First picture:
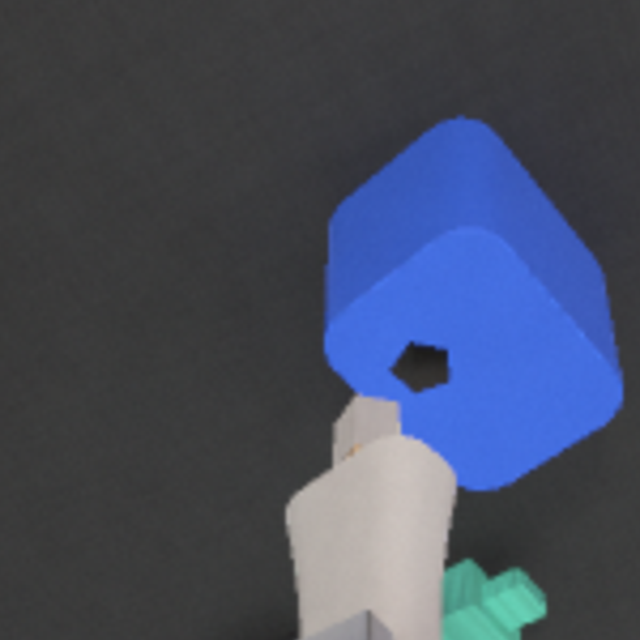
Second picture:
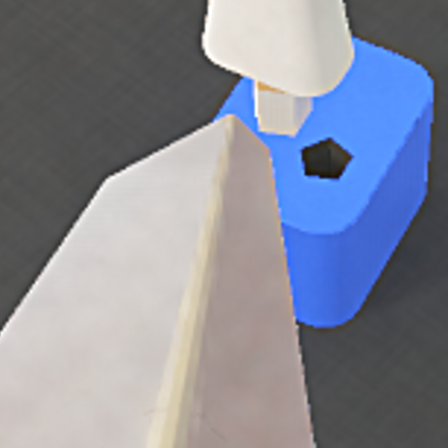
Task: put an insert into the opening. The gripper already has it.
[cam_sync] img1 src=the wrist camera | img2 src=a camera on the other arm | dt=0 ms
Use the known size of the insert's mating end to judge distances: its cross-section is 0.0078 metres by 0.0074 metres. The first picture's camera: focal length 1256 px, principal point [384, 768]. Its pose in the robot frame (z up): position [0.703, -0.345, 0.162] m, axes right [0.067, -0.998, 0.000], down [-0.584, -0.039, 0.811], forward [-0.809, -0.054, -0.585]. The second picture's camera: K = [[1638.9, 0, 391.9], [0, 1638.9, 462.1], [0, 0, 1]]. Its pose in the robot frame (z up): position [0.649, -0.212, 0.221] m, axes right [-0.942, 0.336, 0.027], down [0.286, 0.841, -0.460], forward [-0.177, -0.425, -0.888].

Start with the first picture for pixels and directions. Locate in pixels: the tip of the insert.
[370, 420]
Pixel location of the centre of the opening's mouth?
[422, 367]
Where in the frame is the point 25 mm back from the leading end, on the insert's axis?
[370, 581]
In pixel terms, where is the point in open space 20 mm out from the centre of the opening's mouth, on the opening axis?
[425, 472]
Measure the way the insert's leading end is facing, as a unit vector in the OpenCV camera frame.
[0.00, -0.82, 0.58]
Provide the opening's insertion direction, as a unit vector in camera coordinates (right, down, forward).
[0.00, -0.81, 0.59]
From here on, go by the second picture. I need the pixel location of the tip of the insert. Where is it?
[281, 115]
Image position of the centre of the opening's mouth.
[325, 159]
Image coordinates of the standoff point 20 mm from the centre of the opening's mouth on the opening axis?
[324, 69]
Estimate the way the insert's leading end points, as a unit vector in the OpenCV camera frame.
[-0.03, 0.47, 0.88]
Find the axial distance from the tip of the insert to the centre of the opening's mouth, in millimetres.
21.5 mm
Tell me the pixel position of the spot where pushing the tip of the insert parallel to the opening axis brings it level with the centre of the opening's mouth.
[286, 210]
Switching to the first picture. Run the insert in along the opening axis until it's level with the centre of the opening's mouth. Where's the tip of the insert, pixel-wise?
[371, 307]
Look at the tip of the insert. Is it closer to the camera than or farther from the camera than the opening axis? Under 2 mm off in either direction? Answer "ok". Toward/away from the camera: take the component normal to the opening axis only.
Closer
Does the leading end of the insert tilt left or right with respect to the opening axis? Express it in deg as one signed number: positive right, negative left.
-0.3
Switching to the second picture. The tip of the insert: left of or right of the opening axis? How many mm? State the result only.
Left, 6.0 mm
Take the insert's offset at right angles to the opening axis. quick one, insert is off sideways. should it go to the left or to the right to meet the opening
to the right
